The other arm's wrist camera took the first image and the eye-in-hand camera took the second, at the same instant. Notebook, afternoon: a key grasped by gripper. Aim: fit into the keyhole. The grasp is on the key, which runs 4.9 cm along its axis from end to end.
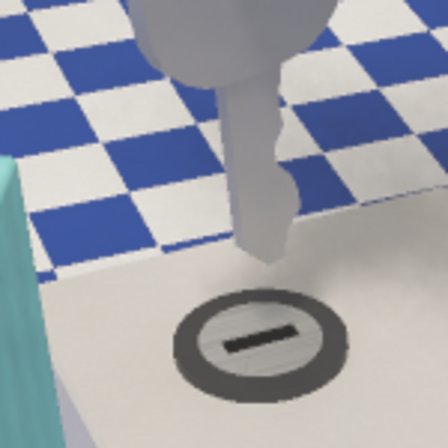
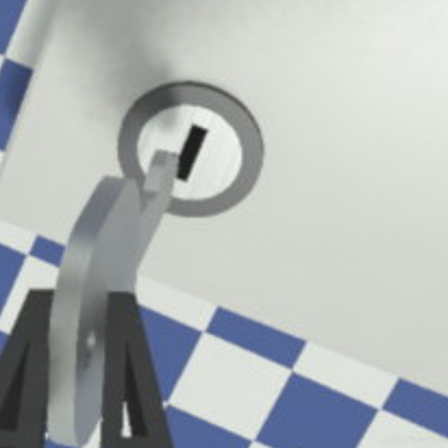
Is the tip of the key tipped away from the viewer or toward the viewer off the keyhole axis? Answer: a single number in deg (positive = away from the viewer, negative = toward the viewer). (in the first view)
-4
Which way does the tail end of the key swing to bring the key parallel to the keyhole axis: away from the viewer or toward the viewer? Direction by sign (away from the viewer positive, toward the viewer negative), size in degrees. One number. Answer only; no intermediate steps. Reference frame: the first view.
-4
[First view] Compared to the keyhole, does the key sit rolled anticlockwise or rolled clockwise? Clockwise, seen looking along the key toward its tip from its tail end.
anticlockwise
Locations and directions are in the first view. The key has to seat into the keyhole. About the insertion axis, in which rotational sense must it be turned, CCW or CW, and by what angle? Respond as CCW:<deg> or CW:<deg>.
CW:17
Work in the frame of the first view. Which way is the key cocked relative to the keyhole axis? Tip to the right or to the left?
right
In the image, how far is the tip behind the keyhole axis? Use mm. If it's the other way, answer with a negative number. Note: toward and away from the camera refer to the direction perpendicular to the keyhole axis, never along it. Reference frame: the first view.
3.2
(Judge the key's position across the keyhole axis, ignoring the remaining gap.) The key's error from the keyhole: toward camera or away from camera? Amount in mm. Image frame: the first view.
Away from camera, 3.2 mm.
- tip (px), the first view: [271, 258]
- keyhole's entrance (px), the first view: [260, 339]
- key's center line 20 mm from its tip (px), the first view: [252, 95]
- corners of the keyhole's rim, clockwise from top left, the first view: [220, 342], [292, 323], [300, 335], [228, 354]
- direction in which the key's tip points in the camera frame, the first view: [0.04, 0.79, 0.61]
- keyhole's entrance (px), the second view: [189, 153]
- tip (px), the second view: [170, 160]
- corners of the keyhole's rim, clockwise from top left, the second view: [192, 122], [209, 129], [186, 182], [169, 176]
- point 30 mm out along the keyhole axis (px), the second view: [158, 268]
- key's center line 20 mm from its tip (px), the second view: [132, 235]
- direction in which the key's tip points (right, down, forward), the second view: [0.24, -0.33, 0.91]
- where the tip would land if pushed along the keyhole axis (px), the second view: [179, 130]
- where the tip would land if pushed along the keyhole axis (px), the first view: [274, 322]
